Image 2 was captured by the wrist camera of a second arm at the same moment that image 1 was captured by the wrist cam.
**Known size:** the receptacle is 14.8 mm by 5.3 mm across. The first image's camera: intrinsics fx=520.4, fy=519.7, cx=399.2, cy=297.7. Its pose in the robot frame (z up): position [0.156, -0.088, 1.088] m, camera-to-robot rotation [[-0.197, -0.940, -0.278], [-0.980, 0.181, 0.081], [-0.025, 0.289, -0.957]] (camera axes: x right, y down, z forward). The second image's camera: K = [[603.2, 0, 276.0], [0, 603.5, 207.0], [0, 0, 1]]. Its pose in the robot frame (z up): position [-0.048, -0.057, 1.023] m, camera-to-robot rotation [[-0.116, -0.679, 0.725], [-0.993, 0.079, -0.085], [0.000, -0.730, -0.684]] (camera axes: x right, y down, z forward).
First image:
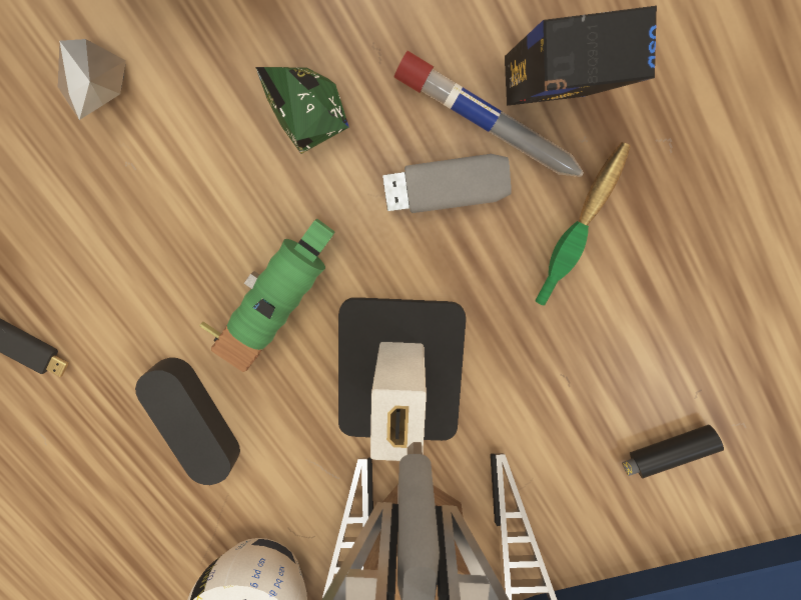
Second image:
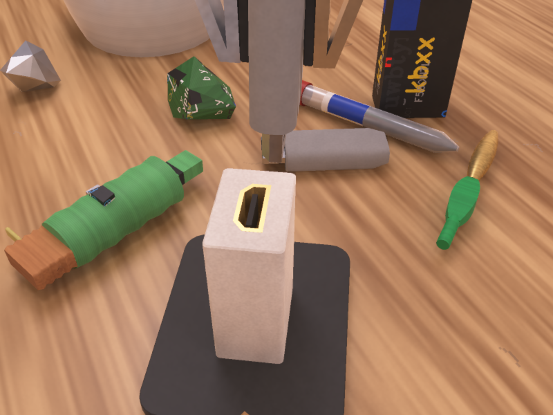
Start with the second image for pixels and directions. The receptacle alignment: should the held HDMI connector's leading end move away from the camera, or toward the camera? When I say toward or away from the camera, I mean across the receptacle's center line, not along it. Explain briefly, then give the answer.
The second image: tip at (274, 142), receptacle at (251, 206)
The first image: tip at (413, 460), receptacle at (397, 426)
Let g be the gap along the axis, d the offset away from the second image's camera, and s the offset to the right in the second image
s ≈ 5.7 mm
In the second image it looks 14.1 mm out along the axis: 0.73 g + 0.68 d - 0.02 s = 14.1
In the first image it looks 10.1 mm out along the axis: 0.51 g - 0.85 d - 0.14 s = 10.1
Solving: g = 20.2 mm, d = -0.7 mm
=> Away
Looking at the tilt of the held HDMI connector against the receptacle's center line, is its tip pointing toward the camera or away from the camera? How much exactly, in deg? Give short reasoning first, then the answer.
Tip at (274, 142)
30 mm back along its center line: (278, 17)
If it were straight, that would be at (274, 13)
The difference has a component of 3.3 px toward the camera
At about 2.42 px/mm, that's 3.3 / 2.42 = 1.4 mm
Its rear end leans asin(1.4 / 30) = 3° that way, so its tip points away from the camera
=> 3° away
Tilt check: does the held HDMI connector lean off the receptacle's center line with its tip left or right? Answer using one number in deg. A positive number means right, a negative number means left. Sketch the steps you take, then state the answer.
Tip at (274, 142)
30 mm back along its center line: (278, 17)
If it were straight, that would be at (274, 13)
The difference has a component of 3.6 px right
At about 5.34 px/mm, that's 3.6 / 5.34 = 0.7 mm
Its rear end leans asin(0.7 / 30) = 1° that way, so its tip points left
=> -1
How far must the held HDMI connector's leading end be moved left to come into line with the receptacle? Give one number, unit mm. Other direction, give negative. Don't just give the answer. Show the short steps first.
Tip at (274, 142), receptacle at (251, 206)
Gap along the axis ≈ 20.1 mm
Pushed straight in, it lands at (275, 208)
Its miss has a component of 23.1 px right
Scale that way ≈ 4.08 px/mm
Offset = 23.1 / 4.08 = 5.7 mm
=> +5.7
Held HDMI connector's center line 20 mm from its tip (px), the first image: (415, 503)
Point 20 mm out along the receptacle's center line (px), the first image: (395, 459)
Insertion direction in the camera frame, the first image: [0.03, -0.29, 0.96]
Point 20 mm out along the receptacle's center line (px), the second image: (249, 141)
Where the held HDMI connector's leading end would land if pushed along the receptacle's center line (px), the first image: (413, 427)
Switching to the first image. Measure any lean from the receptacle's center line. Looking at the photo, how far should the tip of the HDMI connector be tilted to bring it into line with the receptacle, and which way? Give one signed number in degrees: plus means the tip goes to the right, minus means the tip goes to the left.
2°
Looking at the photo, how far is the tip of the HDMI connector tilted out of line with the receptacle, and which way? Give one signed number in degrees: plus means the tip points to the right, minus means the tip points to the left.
-2°
